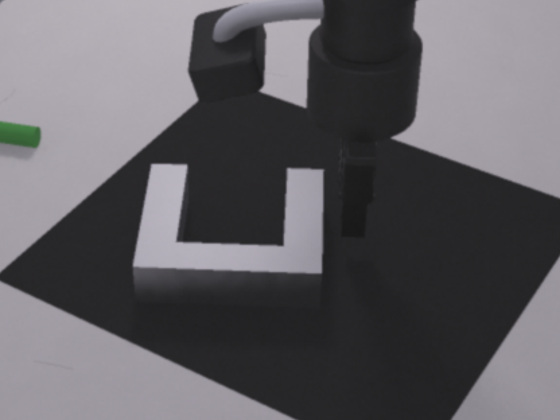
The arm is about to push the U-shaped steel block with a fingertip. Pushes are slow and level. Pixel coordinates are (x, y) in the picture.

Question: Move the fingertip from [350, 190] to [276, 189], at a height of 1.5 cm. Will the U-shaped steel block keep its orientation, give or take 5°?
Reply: No
